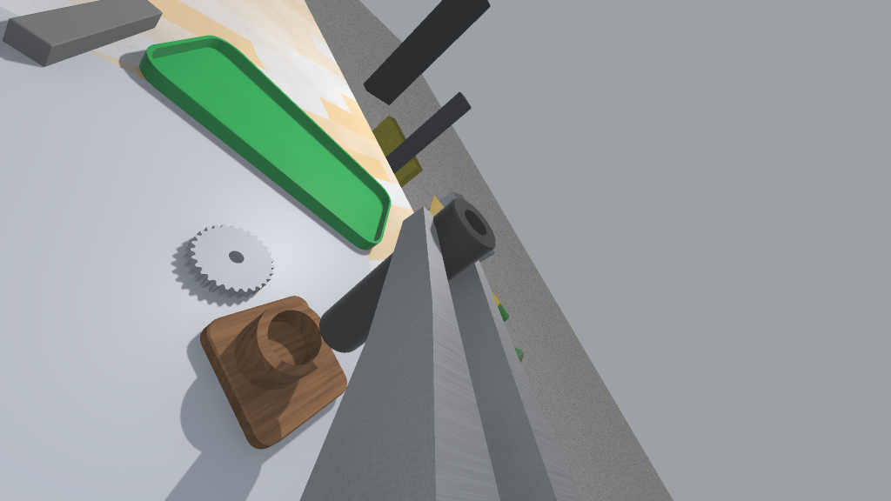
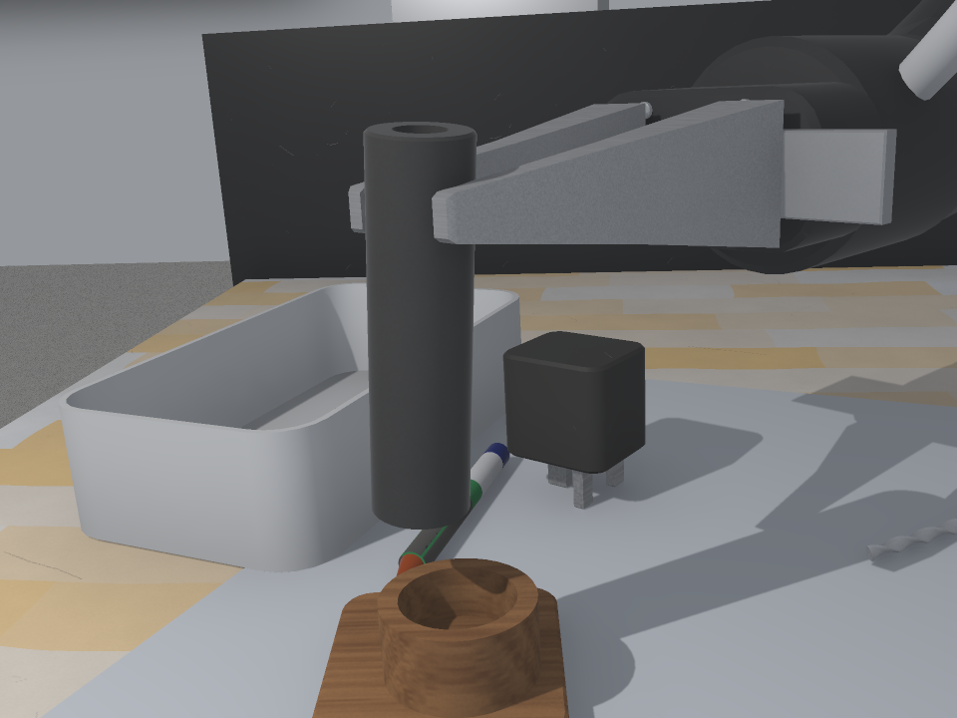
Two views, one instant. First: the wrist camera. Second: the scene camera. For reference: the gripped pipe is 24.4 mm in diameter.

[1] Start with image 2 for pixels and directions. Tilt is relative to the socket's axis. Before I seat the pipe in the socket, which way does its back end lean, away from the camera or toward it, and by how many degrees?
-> Toward the camera, by 4 degrees.
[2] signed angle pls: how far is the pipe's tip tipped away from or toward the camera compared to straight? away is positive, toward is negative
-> +4°
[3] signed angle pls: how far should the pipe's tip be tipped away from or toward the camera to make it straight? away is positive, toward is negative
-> -4°
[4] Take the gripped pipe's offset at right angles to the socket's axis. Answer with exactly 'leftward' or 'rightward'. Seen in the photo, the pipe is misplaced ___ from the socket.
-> leftward
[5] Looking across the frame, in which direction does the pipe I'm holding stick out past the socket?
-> To the left.
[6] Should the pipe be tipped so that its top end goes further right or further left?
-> left
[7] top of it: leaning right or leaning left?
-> right
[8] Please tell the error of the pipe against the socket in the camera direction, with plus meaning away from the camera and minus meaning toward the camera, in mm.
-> +9.7 mm
